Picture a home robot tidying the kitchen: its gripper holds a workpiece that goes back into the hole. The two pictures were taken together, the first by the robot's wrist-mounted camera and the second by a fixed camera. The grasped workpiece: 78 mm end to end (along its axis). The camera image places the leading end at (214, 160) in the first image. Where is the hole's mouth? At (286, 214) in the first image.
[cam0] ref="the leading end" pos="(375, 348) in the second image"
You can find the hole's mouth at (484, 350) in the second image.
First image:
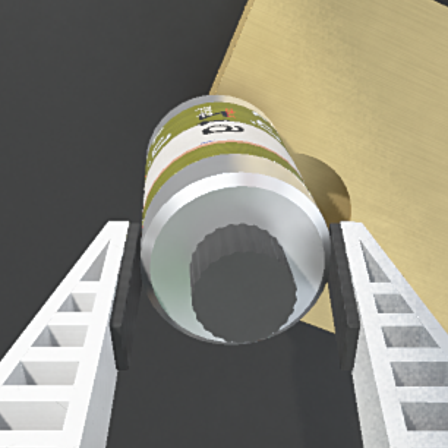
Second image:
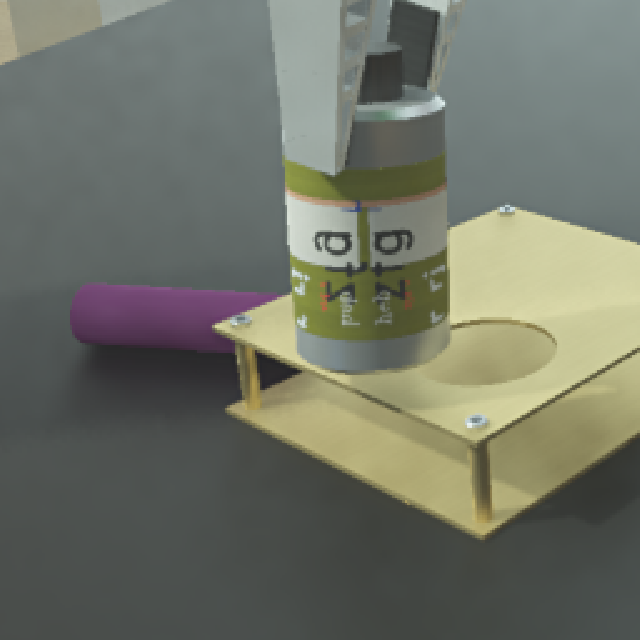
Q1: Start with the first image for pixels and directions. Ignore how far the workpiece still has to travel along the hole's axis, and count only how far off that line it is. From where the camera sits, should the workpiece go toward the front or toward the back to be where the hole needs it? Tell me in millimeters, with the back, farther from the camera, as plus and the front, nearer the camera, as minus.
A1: +22.4 mm
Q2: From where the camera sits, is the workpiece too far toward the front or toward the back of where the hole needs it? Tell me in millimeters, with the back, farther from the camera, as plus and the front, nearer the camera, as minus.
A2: -22.4 mm
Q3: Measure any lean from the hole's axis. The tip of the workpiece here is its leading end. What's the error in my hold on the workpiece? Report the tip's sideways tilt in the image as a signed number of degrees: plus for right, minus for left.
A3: -5.2°
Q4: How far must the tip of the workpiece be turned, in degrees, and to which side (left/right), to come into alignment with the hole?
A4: 5.2 degrees, right
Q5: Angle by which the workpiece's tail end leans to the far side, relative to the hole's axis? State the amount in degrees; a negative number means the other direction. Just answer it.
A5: 1.1
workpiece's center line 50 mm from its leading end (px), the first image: (230, 233)
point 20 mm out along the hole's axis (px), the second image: (479, 283)
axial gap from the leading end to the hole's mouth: 9.3 mm
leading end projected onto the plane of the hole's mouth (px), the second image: (378, 380)
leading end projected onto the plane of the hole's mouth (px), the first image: (215, 150)
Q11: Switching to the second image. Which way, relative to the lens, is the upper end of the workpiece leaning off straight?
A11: Away from the lens
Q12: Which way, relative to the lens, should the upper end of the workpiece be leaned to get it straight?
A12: Toward the lens
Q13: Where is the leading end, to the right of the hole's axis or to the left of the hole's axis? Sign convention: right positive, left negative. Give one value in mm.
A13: -28.2
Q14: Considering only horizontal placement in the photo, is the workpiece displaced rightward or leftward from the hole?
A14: It's displaced leftward.
